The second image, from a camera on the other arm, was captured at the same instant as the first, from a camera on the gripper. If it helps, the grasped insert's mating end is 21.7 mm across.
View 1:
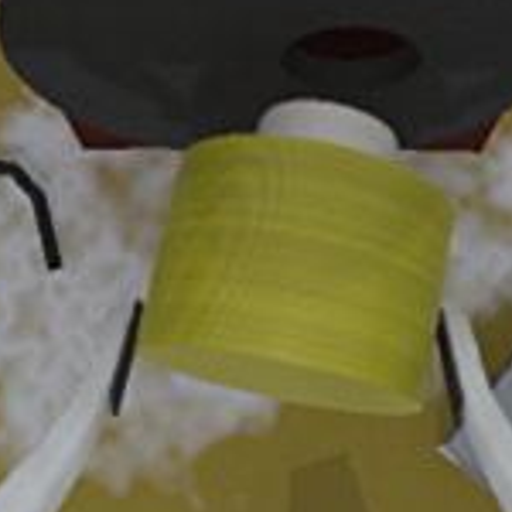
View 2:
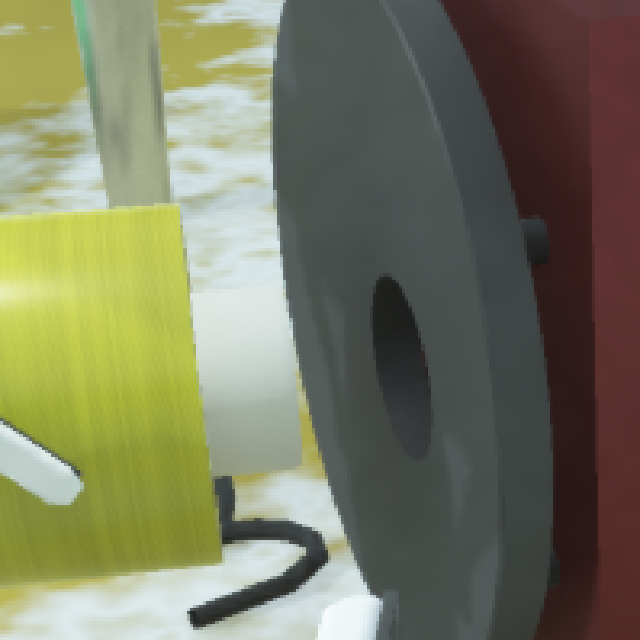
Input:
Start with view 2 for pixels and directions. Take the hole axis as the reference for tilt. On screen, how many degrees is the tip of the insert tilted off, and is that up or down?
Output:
4.2°, down
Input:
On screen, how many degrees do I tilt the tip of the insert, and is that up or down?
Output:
4.2°, up
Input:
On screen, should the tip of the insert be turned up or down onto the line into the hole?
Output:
up
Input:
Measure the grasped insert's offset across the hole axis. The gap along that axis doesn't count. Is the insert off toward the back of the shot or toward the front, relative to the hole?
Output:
Toward the back
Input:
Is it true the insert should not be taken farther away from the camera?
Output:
Yes
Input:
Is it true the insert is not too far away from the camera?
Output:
No
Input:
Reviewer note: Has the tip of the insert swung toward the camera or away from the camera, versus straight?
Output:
The tip has swung 10.4° toward the camera.
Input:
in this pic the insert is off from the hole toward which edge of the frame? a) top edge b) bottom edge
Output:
a
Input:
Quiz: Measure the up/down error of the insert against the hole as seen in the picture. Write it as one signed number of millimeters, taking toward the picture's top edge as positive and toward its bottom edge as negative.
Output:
+1 mm
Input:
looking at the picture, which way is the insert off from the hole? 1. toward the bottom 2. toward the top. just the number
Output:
2
